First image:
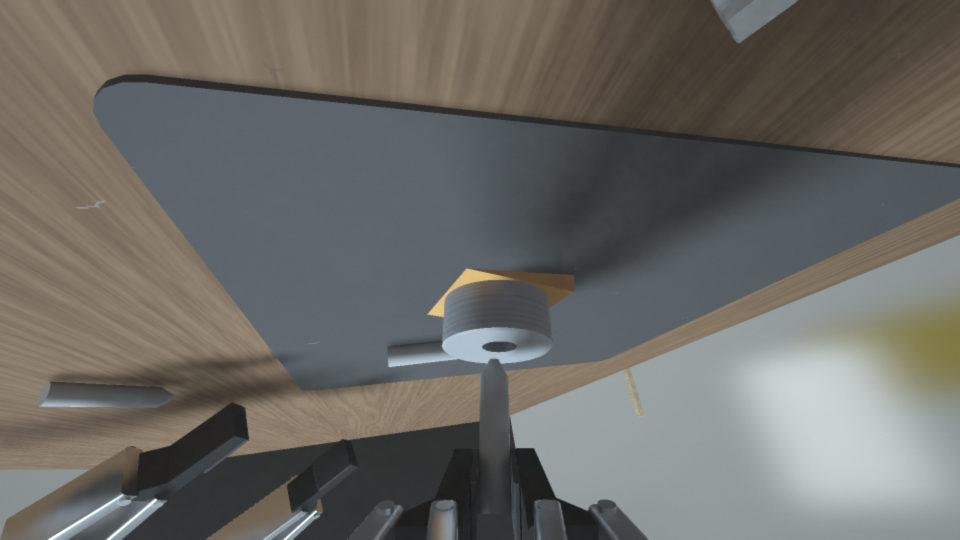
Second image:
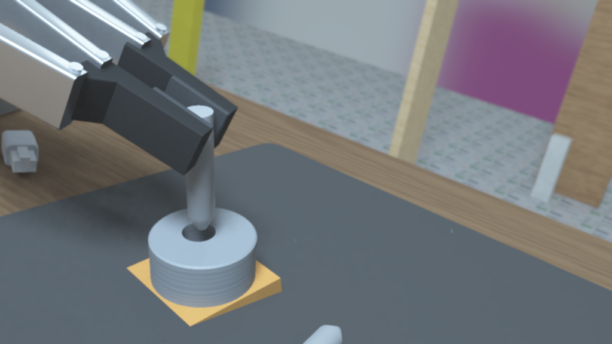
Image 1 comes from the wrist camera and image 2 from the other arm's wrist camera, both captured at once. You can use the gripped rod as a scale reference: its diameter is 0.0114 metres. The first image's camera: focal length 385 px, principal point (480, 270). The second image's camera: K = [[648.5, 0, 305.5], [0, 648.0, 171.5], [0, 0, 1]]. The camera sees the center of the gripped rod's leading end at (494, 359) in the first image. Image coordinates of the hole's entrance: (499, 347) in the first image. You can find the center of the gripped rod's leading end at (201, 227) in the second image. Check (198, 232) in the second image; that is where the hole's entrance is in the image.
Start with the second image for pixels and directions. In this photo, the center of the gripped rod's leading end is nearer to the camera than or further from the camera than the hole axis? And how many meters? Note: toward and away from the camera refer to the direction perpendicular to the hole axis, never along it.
Nearer, 0.0033 m
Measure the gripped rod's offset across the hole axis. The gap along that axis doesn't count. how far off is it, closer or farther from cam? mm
closer, 3.3 mm
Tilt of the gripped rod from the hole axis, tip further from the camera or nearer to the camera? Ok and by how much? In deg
0°
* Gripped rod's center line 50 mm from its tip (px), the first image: (494, 500)
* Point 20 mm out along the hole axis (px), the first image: (500, 397)
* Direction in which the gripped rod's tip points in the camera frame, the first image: [0.01, -0.87, 0.50]
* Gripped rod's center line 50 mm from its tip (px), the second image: (198, 120)
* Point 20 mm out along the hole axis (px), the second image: (198, 192)
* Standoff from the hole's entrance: 0.0046 m
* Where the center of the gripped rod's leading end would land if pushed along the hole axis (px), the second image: (202, 236)
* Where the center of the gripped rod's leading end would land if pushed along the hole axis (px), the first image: (493, 349)
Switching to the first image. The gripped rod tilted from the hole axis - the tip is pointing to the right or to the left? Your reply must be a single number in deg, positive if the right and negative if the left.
1
